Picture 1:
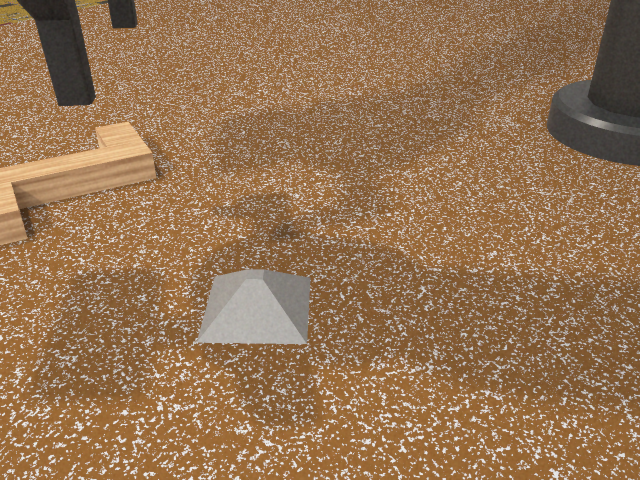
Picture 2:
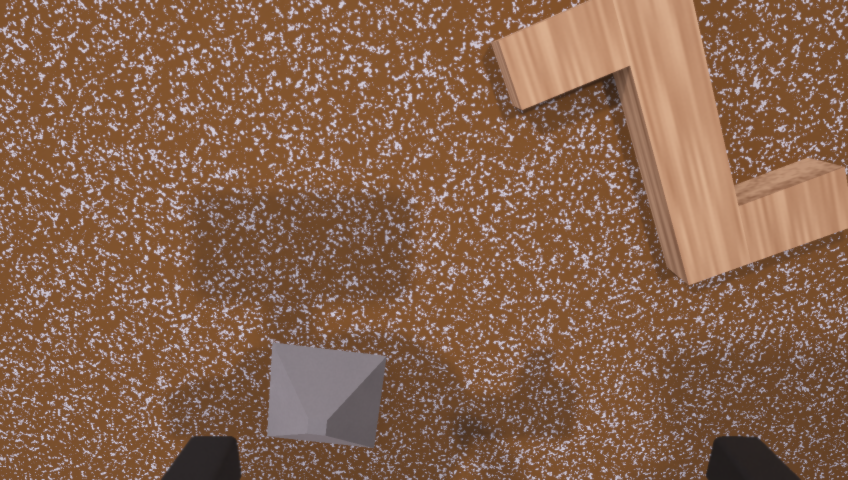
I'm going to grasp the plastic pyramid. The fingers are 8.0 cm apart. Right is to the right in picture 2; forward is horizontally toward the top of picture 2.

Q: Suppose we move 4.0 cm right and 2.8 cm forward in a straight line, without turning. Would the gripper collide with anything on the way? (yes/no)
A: no
